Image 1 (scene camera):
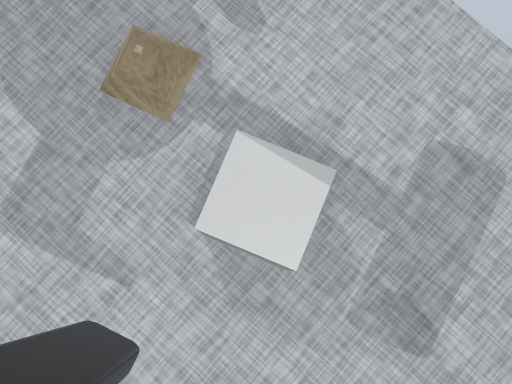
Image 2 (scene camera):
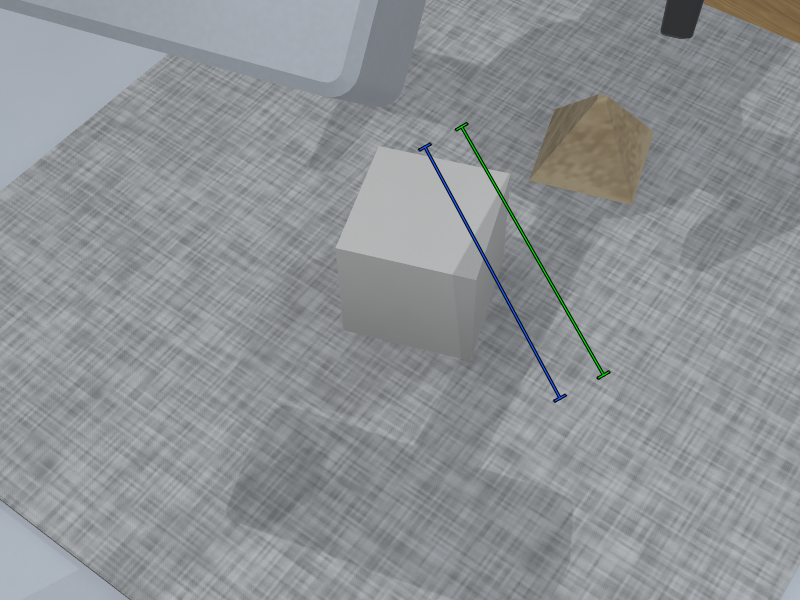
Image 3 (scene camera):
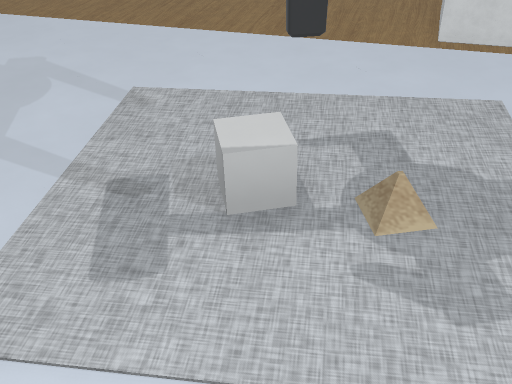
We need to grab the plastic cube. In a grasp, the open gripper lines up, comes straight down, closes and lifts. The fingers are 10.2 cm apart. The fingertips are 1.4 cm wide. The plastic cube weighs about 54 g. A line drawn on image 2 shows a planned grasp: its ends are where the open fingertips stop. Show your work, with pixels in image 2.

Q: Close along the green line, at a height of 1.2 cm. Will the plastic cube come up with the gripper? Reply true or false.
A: Open fingertips: [461, 126] and [603, 375]
Way in: clear.
The fingers overlap it by 2.7 cm from their tips.
They only catch its edge, so the first finger pushes it aside.
Answer: false
